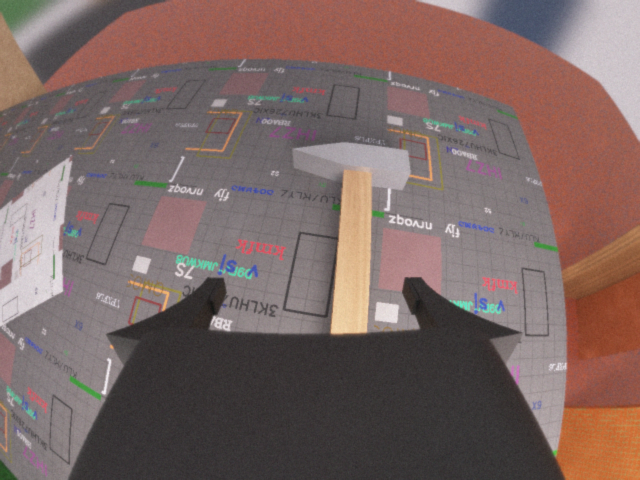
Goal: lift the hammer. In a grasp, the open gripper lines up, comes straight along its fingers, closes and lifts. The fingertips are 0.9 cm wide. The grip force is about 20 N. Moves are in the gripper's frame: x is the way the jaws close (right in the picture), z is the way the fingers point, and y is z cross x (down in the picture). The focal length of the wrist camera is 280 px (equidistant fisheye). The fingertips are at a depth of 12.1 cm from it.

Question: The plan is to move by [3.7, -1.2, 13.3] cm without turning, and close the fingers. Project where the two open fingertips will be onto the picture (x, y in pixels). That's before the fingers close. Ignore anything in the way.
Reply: [311, 183] and [401, 185]

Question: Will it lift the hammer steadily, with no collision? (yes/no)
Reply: yes
